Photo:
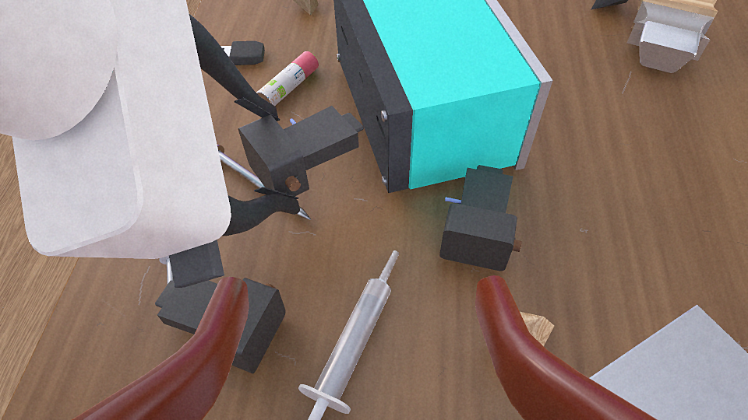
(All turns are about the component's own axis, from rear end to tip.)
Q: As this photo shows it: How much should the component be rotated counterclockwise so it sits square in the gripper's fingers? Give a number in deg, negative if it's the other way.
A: -29
